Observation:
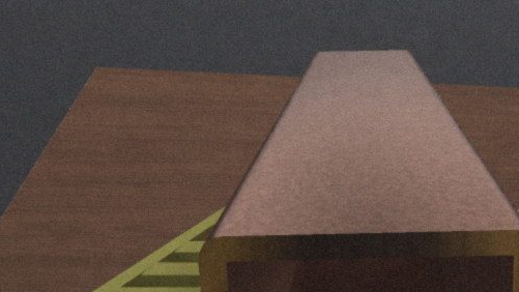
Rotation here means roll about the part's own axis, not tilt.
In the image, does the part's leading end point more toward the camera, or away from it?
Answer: away
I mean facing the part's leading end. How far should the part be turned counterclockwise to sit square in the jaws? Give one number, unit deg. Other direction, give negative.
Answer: +1
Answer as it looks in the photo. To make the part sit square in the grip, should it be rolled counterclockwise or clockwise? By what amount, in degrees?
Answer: 1 degree clockwise
